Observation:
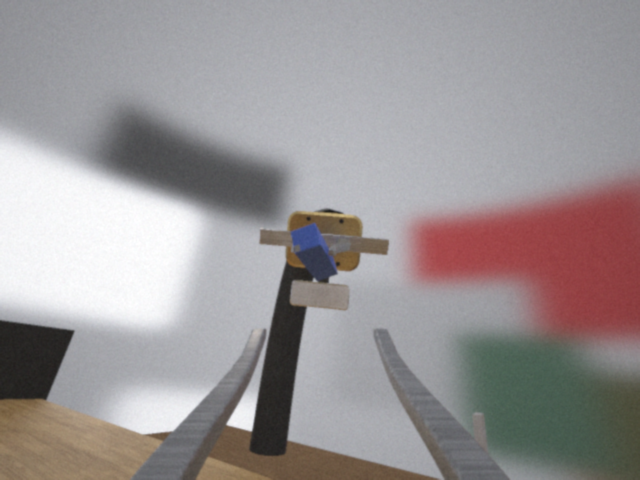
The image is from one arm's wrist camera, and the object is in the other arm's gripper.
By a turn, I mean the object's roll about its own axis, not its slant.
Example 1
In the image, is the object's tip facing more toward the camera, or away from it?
Toward
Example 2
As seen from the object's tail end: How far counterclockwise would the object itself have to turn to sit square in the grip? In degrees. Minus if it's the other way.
20
